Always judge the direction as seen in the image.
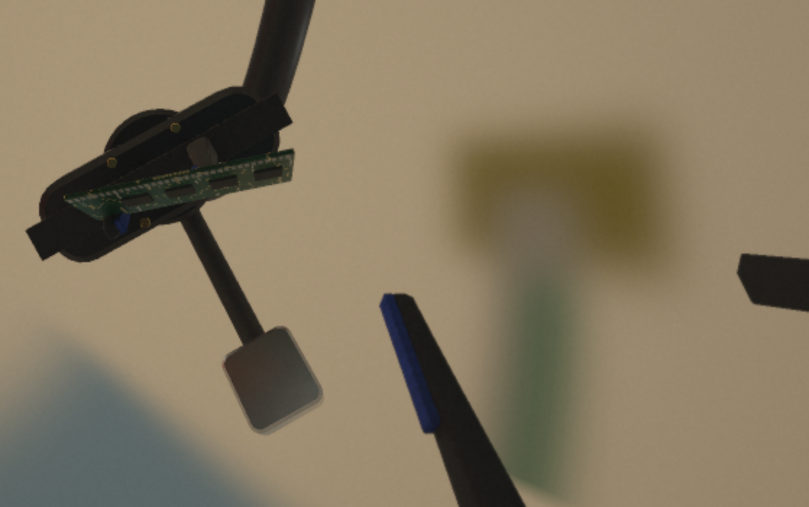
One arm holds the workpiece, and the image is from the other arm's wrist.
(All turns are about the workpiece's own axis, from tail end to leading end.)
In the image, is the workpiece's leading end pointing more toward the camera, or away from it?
Toward
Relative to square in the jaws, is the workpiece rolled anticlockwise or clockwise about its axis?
Clockwise
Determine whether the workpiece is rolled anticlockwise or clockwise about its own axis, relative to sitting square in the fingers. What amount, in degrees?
Clockwise, 18°
